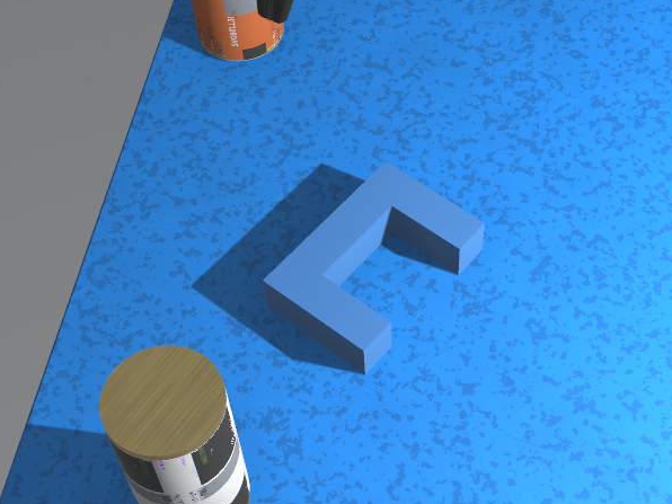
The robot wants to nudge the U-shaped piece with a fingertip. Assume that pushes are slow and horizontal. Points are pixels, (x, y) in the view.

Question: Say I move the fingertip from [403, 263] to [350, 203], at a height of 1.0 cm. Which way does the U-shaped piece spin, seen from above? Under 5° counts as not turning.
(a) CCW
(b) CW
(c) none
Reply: a
